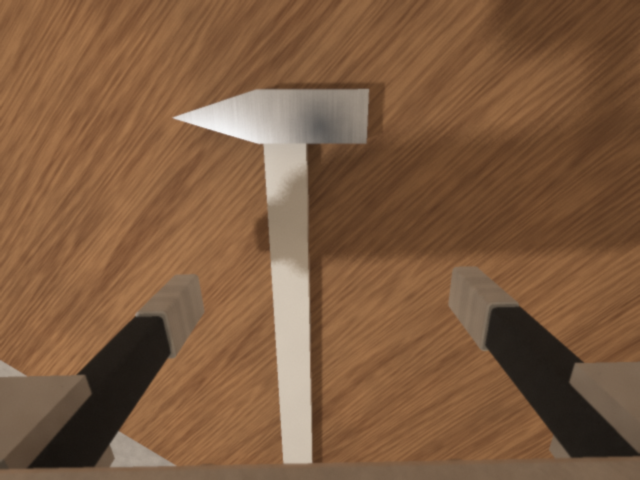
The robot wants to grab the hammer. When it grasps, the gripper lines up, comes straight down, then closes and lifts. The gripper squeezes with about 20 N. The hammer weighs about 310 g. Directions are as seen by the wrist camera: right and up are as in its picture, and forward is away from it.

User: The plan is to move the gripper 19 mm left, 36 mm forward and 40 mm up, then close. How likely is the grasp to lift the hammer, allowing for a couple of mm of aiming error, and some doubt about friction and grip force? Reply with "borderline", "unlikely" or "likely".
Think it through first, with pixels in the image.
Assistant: Open fingertips: (191, 206) and (384, 200)
Their height above the table: 9 mm
Way in: clear.
The fingers overlap it by 8 mm from their tips.
Width at the pads: 19 mm
Once gripped, the pads press on it head-on.
Weight: about 310 g
Center of mass: (291, 163), 21 mm horizontally from the middle of where it's gripped
The pads can hold that.
Answer: likely
